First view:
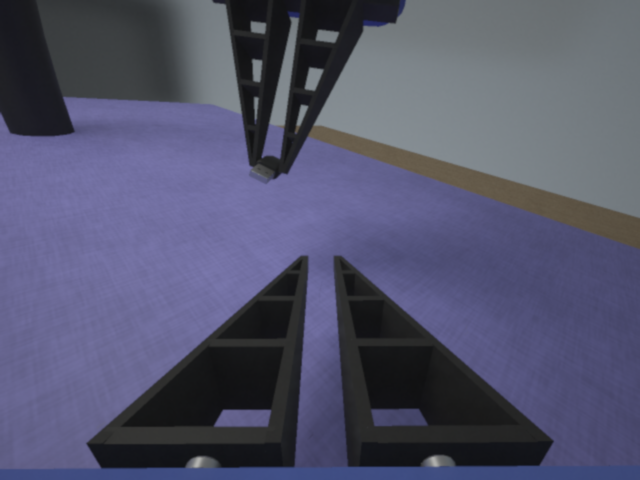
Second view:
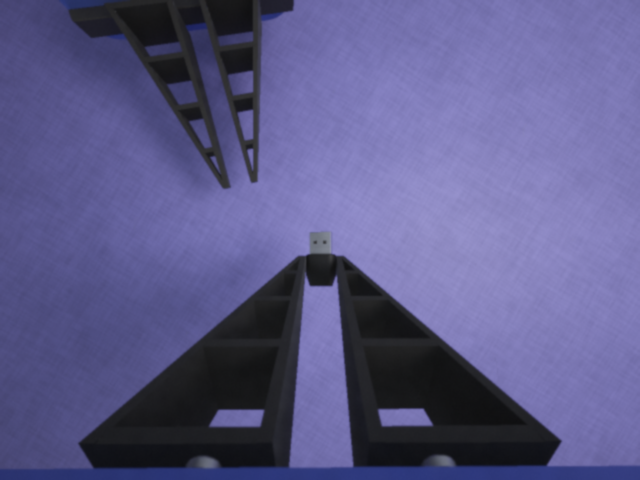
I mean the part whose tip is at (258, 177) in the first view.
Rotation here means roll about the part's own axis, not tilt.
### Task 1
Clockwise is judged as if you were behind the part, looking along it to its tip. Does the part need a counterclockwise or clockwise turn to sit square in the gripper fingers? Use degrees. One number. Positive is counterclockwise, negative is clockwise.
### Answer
-16

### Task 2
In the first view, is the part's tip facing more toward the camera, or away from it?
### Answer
Toward
